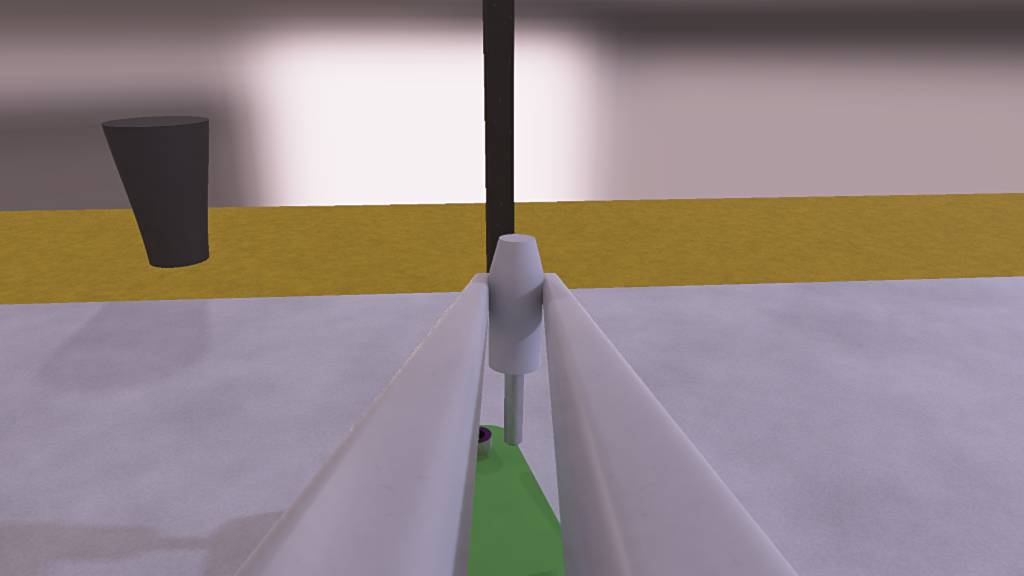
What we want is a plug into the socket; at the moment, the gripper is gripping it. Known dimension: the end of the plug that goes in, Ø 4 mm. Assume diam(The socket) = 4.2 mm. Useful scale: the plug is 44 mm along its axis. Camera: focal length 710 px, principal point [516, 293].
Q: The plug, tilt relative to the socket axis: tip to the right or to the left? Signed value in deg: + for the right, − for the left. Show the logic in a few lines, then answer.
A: Tip at [512, 442]
30 mm back along its center line: [515, 308]
If it were straight, that would be at [512, 311]
The difference has a component of 3.3 px to the right
At about 5.02 px/mm, that's 3.3 / 5.02 = 0.7 mm
Its tail end leans asin(0.7 / 30) = 1° that way, so its tip points to the left
=> -1
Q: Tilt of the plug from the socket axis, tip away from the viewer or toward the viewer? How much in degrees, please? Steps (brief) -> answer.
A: If it were straight, the plug would be seen about 58° from end-on
It's seen about 61° from end-on
Its tail end leans 61 - 58 = 3° away from the viewer, so its tip points toward the viewer
=> 3° toward
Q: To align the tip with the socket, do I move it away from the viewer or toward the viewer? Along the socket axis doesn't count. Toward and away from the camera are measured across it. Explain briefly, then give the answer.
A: Tip at [512, 442], socket at [475, 434]
Gap along the axis ≈ 0.2 mm
Pushed straight in, it lands at [512, 443]
Its miss has a component of 9.4 px toward the viewer
Scale that way ≈ 2.48 px/mm
Offset = 9.4 / 2.48 = 3.8 mm
=> Away
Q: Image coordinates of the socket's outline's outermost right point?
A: [485, 434]
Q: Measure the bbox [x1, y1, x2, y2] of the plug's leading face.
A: [506, 439, 519, 445]
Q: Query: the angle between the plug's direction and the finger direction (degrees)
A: 93
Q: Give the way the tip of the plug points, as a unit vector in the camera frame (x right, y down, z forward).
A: [-0.02, 0.96, 0.30]
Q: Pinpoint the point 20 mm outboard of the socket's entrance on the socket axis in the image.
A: [473, 350]
